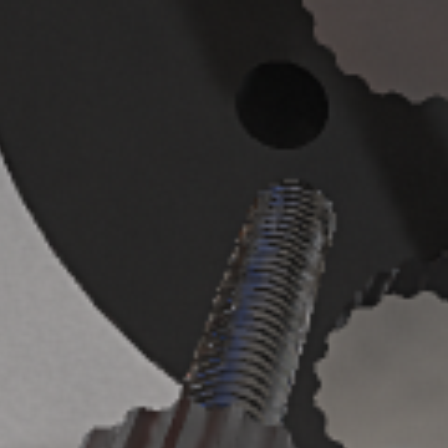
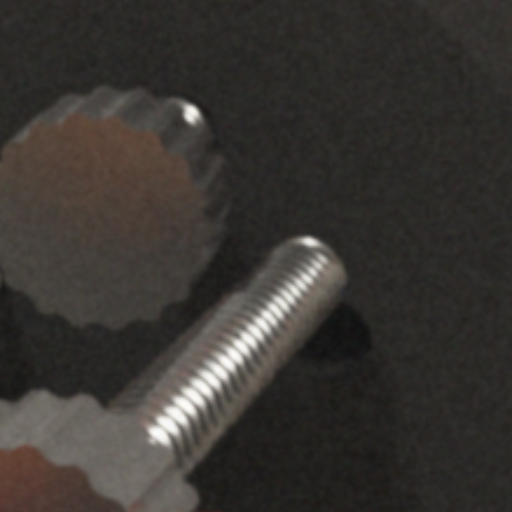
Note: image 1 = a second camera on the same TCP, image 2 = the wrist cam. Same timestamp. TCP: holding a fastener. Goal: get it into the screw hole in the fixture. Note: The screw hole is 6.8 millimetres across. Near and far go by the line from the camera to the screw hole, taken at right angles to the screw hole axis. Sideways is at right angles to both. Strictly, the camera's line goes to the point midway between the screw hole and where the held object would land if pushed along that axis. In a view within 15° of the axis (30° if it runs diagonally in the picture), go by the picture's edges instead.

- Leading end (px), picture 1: (293, 216)
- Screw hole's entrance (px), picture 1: (282, 105)
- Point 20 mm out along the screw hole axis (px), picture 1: (192, 204)
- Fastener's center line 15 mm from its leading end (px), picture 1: (261, 312)
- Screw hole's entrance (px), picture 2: (326, 340)
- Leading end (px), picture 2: (306, 275)
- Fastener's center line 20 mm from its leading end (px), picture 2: (202, 384)
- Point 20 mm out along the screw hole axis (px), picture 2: (270, 475)
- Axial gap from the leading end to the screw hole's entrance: 4.3 mm
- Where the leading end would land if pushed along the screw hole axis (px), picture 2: (318, 252)
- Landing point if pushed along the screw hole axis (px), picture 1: (308, 194)

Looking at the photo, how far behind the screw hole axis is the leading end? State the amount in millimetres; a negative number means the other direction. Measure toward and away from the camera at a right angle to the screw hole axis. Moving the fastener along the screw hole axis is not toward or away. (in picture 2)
-6.3

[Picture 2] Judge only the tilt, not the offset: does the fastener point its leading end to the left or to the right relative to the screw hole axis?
Right

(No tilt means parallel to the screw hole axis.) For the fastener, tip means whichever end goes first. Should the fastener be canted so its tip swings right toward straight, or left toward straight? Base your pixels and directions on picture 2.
Left

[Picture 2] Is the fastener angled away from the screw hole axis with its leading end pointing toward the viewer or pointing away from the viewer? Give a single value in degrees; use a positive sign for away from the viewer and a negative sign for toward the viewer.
1

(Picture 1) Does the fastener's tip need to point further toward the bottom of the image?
Yes

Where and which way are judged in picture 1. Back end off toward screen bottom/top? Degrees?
Toward screen bottom, 3°

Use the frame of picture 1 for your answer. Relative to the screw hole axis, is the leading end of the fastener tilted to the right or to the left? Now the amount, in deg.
8 degrees left

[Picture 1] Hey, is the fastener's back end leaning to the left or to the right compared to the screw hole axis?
Right
